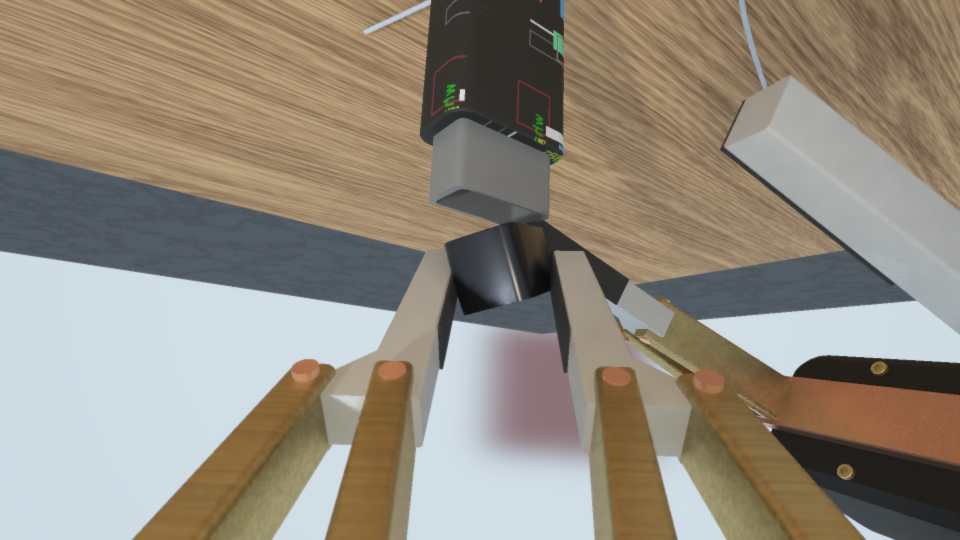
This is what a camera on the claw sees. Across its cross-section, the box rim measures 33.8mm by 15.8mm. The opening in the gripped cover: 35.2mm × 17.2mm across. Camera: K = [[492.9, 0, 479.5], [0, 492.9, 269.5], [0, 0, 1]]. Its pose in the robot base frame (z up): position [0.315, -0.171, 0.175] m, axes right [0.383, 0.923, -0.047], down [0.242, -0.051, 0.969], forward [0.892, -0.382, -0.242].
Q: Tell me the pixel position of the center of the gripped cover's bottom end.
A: (496, 235)
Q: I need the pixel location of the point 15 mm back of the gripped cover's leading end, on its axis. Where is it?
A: (510, 285)
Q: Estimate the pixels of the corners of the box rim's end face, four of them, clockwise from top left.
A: (425, 201), (457, 184), (552, 217), (516, 229)
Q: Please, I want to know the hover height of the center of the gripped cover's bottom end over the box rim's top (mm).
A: 7.0 mm
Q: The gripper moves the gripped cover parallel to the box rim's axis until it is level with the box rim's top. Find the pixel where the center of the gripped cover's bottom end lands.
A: (497, 211)
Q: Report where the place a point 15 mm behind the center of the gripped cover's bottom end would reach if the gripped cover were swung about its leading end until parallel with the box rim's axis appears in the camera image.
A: (494, 286)
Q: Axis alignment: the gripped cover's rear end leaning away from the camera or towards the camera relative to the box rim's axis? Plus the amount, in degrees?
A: Away, 11°
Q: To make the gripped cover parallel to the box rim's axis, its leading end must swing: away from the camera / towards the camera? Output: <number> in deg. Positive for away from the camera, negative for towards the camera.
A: 11
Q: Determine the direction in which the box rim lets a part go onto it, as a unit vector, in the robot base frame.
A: [0.00, 0.00, -1.00]
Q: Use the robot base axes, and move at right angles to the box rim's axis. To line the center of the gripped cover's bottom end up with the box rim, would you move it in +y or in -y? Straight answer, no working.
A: -y
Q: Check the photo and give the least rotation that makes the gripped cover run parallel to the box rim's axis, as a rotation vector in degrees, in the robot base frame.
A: [13, -17, 0]
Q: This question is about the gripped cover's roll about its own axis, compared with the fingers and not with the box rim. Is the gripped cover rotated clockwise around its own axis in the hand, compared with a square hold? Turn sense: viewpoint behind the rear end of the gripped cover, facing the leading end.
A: No
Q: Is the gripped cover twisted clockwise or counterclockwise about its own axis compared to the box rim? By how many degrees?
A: Clockwise, 32°
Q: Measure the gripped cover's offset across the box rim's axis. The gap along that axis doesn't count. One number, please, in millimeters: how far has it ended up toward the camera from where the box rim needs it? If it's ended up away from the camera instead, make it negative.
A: -1.7 mm
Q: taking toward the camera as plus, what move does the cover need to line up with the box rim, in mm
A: +1.7 mm
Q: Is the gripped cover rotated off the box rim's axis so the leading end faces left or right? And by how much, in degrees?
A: Left, 18°
